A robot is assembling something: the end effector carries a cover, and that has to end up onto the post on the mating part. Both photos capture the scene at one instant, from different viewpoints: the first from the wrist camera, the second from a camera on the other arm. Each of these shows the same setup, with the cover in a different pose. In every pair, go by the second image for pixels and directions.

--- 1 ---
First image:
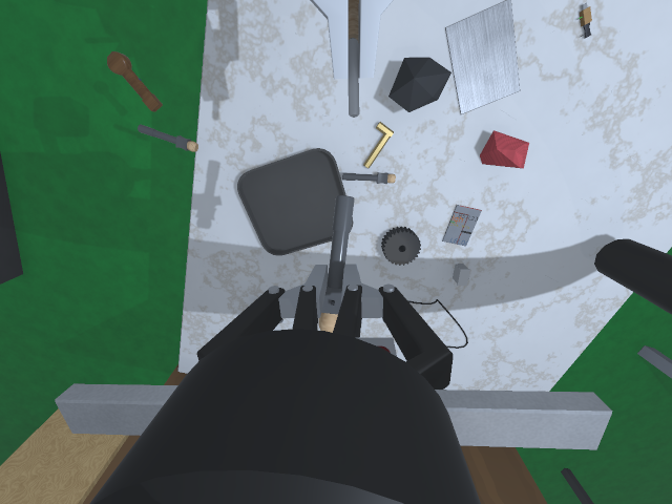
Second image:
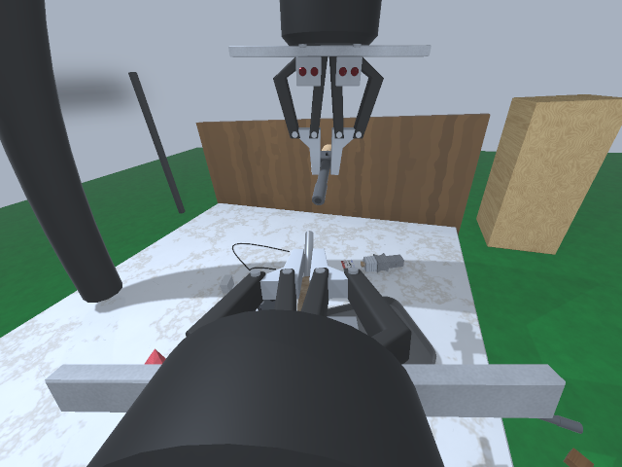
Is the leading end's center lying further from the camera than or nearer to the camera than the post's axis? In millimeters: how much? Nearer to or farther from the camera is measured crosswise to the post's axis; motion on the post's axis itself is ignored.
further, 7.2 mm
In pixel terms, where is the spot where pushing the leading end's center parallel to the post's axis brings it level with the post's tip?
[318, 239]
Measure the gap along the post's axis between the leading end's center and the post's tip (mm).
37.8 mm

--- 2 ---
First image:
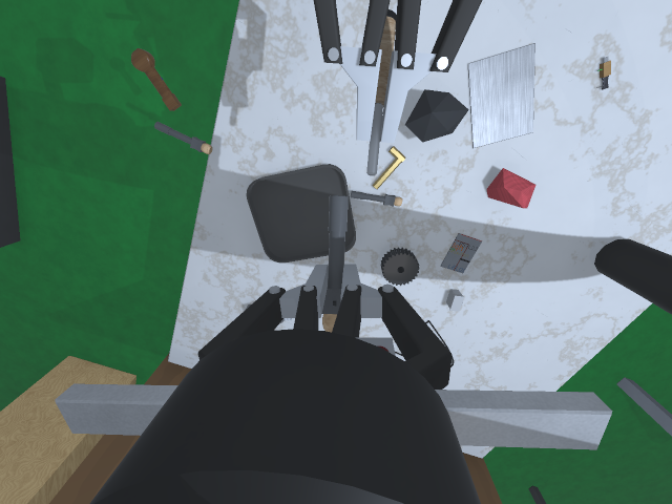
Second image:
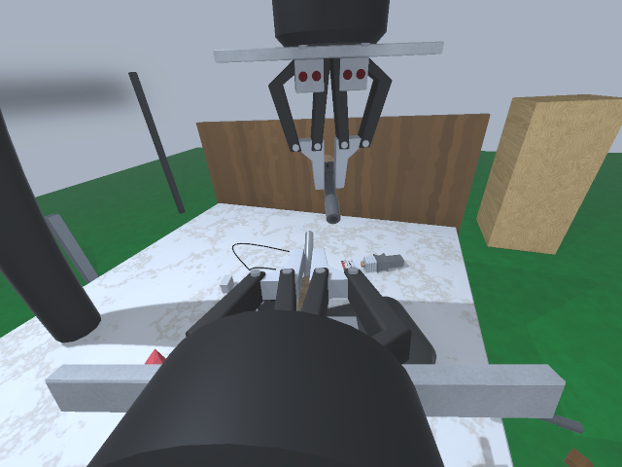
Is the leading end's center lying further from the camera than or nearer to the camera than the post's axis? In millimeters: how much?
further, 0.7 mm
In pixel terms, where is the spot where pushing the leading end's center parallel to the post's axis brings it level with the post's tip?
[334, 232]
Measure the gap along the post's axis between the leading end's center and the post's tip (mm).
11.9 mm

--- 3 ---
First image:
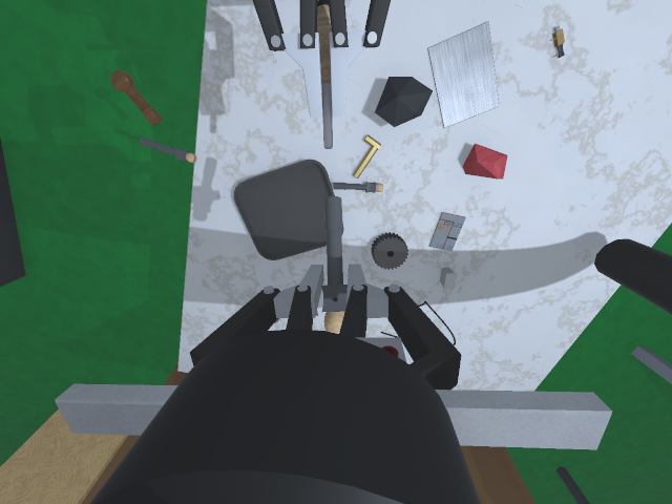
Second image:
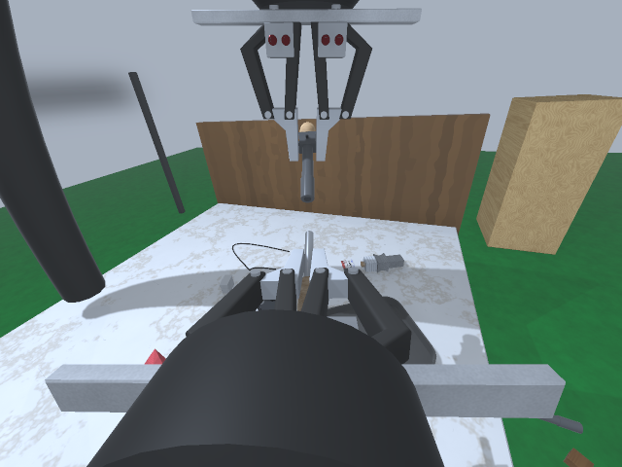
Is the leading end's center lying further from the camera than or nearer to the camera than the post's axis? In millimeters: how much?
nearer, 2.6 mm
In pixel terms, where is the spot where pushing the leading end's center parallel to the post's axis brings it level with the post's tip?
[306, 229]
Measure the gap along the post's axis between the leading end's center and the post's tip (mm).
28.7 mm
